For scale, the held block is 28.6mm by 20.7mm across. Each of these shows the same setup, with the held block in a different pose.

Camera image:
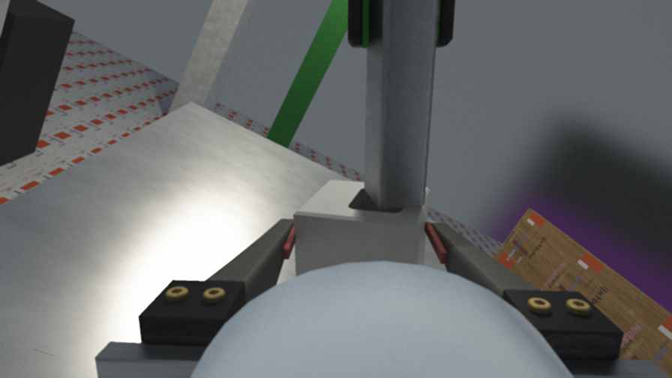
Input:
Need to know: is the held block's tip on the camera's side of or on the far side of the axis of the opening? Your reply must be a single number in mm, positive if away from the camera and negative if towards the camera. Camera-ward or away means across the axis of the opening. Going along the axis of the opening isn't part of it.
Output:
1.2

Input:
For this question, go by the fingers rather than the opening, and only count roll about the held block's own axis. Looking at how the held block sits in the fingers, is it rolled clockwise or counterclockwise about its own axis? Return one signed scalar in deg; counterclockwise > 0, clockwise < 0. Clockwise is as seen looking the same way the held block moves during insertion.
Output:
12

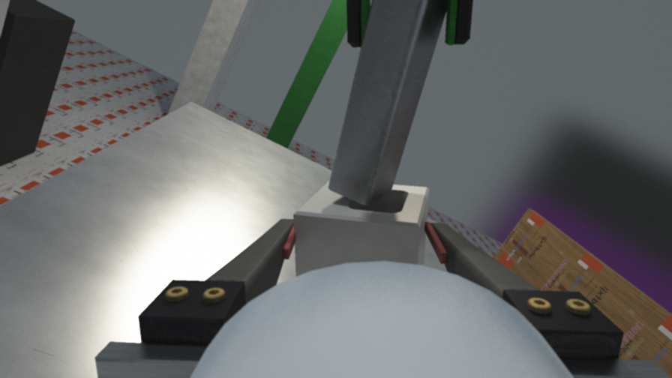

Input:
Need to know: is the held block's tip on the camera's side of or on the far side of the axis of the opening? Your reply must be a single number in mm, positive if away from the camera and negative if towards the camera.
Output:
3.0

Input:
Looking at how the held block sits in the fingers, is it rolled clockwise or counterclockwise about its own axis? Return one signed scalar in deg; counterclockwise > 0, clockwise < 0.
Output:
-21
